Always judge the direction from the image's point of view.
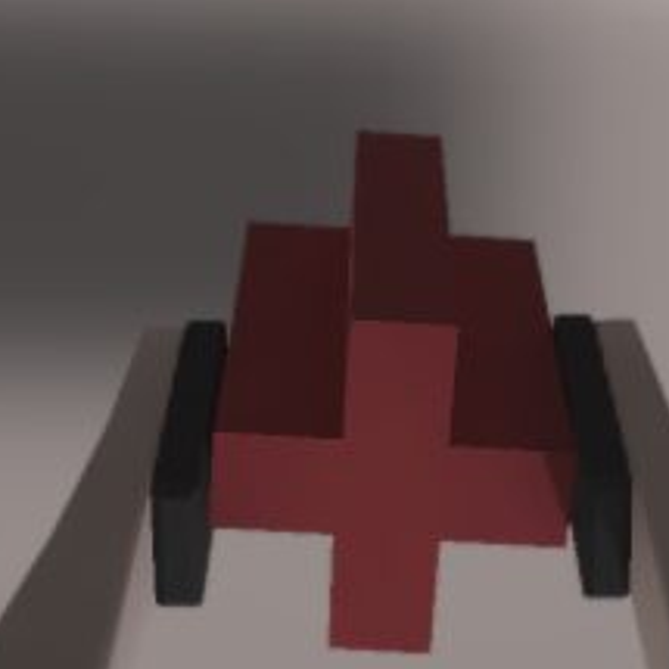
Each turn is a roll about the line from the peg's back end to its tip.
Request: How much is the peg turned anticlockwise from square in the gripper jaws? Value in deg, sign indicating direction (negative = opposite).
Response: -5
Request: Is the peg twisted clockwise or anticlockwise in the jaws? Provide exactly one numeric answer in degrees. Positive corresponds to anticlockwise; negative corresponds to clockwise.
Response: -5
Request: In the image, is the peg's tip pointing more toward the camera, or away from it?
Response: Away
